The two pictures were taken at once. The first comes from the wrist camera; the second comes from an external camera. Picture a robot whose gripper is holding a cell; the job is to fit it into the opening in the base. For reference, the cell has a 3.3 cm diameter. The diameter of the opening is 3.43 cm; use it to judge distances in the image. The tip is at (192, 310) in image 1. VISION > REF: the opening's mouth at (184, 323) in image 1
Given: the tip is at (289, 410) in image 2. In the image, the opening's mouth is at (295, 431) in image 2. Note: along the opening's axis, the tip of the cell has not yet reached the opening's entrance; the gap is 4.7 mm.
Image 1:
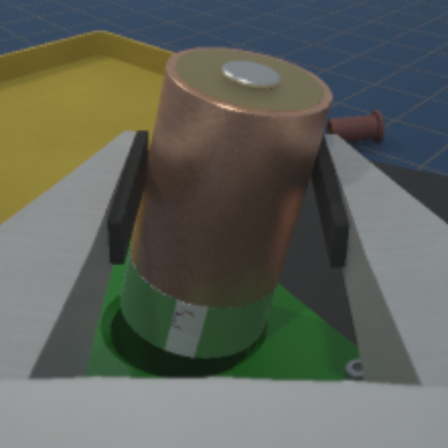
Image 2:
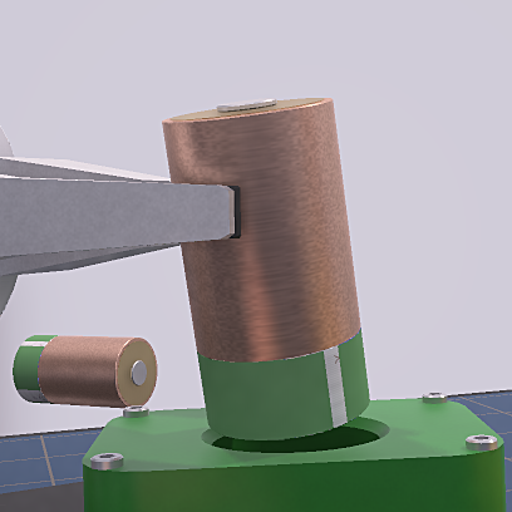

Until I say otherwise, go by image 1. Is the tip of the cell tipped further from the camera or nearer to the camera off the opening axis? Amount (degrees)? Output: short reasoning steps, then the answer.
If it were straight, the cell would be seen about 49° from end-on
It's seen about 49° from end-on
Its top leans 49 - 49 = 0°
Answer: 0°

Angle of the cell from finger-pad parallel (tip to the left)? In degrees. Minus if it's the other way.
11

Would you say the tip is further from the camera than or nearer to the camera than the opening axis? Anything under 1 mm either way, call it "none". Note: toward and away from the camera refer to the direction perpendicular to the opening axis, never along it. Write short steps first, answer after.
Image 1: tip at (192, 310), opening at (184, 323)
Image 2: tip at (289, 410), opening at (295, 431)
Let g be the gap along the axis, d the offset away from image 1's camera, and s the offset to the right in image 1
s ≈ 2.0 mm
In image 1 it looks 3.3 mm out along the axis: 0.74 g + 0.67 d - 0.01 s = 3.3
In image 2 it looks 4.3 mm out along the axis: 0.98 g - 0.09 d - 0.18 s = 4.3
Solving: g = 4.7 mm, d = -0.3 mm
Answer: none

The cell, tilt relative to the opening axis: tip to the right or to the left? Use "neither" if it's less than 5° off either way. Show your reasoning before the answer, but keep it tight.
Tip at (192, 310)
50 mm back along its center line: (238, 126)
If it were straight, that would be at (191, 122)
The difference has a component of 47.1 px to the right
At about 5.04 px/mm, that's 47.1 / 5.04 = 9.3 mm
Its top leans asin(9.3 / 50) = 11° that way, so its tip points to the left
Answer: left

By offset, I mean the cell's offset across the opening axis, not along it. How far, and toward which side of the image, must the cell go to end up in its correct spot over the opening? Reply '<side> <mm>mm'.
left 2.0mm

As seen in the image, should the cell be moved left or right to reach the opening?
Left
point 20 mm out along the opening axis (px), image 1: (183, 259)
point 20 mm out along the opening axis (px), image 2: (292, 333)
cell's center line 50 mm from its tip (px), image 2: (255, 165)
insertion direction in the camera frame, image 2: [0.04, 1.00, 0.02]
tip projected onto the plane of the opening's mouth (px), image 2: (289, 433)
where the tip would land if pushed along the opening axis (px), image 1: (192, 324)

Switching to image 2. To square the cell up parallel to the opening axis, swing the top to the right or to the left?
right

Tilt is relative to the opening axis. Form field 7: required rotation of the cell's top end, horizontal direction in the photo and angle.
Right, 5°

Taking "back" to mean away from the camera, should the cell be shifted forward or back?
back

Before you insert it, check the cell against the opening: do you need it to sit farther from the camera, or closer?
Farther
